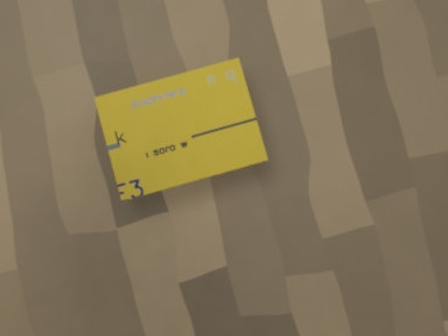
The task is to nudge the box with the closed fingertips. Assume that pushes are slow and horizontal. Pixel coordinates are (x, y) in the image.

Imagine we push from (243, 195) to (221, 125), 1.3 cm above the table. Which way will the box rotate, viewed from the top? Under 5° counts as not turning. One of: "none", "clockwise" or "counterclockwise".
counterclockwise
